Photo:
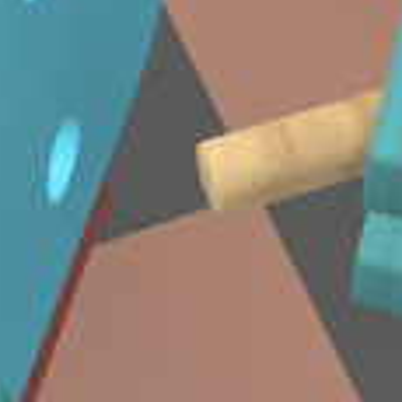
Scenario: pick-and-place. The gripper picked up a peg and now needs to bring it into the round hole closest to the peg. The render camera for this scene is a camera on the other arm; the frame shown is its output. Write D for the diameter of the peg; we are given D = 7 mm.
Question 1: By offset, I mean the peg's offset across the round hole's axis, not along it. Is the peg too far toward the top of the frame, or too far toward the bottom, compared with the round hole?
Too far toward the top

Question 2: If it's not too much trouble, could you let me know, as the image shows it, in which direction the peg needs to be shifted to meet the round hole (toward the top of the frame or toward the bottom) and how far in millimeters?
Toward the bottom of the frame, 1 mm

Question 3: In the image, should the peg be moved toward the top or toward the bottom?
Bottom

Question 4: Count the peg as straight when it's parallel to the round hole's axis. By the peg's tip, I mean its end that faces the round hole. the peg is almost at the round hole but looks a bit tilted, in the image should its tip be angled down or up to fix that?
its tip should be angled up.

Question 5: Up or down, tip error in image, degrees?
Down 29°

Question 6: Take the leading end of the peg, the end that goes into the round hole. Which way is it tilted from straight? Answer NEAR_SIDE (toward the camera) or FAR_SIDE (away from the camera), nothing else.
NEAR_SIDE

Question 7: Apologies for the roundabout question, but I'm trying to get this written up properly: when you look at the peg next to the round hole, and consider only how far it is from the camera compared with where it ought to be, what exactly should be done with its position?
Move it closer to the camera

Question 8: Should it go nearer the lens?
Yes
